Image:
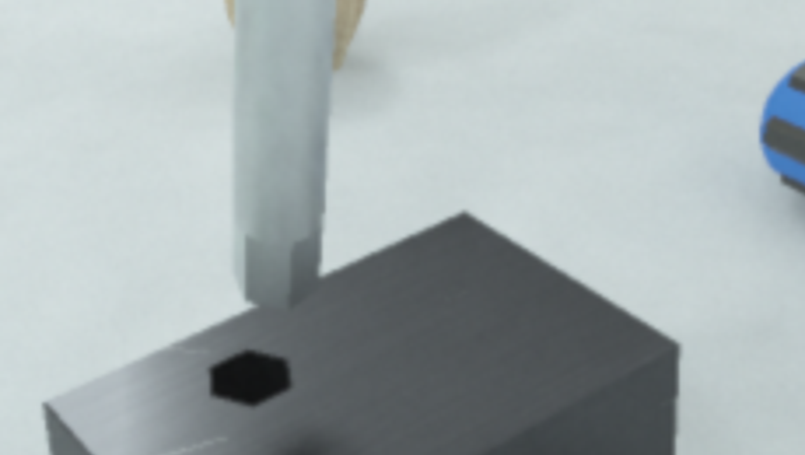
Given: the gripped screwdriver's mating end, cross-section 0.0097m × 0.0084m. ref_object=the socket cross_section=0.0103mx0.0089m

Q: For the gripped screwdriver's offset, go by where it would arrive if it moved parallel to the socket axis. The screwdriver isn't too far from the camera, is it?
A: Yes, it is.
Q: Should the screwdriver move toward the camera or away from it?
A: toward
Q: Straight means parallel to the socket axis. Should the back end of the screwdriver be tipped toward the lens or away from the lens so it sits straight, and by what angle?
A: Away from the lens, 9°
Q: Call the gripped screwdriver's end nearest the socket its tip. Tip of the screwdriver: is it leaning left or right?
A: Left.
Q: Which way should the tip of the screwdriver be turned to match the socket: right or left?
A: Right
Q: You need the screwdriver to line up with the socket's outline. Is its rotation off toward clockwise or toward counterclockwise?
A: It's off toward counterclockwise.
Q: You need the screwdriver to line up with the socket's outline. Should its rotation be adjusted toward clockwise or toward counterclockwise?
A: It should be adjusted toward clockwise.
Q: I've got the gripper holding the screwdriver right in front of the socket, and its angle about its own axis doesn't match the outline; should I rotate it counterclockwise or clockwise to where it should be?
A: Rotate it 12° clockwise.
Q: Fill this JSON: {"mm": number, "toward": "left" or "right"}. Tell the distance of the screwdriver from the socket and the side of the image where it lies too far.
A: {"mm": 4, "toward": "right"}
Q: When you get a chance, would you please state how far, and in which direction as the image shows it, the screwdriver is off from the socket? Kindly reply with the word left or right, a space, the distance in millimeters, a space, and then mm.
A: right 4 mm
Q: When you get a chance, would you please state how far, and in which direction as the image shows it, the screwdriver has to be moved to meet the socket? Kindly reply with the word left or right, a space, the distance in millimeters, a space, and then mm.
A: left 4 mm
